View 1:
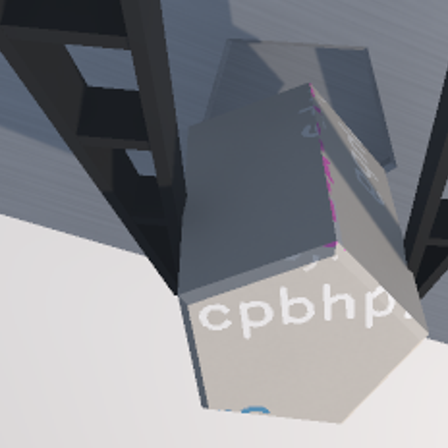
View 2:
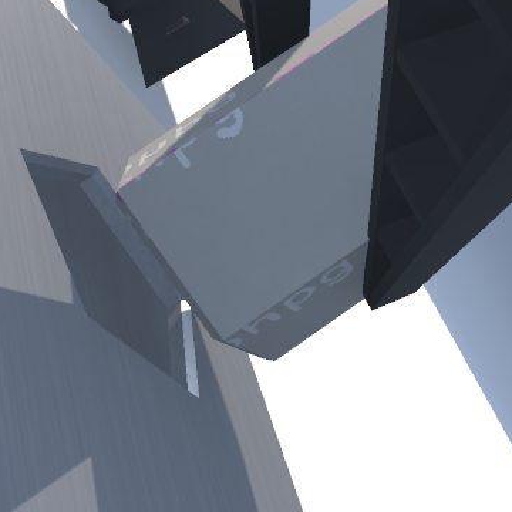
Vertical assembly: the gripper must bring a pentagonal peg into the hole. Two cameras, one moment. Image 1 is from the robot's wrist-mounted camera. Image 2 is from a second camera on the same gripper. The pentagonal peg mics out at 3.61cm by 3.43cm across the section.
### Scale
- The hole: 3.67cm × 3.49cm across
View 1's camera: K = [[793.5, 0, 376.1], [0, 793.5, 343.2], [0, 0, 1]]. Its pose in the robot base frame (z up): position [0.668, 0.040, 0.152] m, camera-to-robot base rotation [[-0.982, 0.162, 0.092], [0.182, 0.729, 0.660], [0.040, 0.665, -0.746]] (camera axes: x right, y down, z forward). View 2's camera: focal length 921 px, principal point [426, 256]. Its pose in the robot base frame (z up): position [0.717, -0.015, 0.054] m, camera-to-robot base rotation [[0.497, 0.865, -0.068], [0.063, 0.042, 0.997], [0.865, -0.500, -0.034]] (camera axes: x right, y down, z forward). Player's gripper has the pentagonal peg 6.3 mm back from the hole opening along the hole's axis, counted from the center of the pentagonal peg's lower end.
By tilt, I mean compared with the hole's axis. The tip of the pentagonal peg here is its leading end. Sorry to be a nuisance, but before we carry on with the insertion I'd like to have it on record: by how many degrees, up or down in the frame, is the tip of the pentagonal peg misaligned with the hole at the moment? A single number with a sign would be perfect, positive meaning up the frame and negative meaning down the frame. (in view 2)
-4°

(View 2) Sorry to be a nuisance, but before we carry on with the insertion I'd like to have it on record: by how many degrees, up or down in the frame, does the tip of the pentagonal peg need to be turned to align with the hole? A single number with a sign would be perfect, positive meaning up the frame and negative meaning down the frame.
+4°

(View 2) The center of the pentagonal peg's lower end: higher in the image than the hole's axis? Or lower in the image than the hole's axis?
Lower

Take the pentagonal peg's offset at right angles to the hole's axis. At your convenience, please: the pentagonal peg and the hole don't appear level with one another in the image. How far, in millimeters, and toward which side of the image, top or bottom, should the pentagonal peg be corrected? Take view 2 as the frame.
Toward the top, 5 mm

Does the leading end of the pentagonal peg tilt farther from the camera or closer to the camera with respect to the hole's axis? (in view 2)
Closer

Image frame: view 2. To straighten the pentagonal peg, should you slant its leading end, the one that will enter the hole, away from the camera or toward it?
away

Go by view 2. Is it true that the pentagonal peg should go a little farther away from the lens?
No

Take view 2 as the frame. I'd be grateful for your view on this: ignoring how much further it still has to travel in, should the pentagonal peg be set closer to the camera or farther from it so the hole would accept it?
closer

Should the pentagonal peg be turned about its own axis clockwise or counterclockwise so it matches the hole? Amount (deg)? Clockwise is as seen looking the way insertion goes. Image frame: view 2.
Clockwise, 22 deg

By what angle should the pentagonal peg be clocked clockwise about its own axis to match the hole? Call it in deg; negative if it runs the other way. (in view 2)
22
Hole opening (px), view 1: [296, 131]
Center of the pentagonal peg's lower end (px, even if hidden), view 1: [282, 173]
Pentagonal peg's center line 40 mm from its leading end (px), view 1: [296, 317]
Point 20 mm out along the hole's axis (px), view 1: [292, 186]
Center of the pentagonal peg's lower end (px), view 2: [187, 266]
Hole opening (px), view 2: [123, 265]
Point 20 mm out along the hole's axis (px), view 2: [251, 190]
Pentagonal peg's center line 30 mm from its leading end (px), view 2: [365, 143]
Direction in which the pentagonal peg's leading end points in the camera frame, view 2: [-0.82, 0.57, -0.03]
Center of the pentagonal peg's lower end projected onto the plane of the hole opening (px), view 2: [148, 289]
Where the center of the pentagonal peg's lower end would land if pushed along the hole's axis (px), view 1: [283, 156]
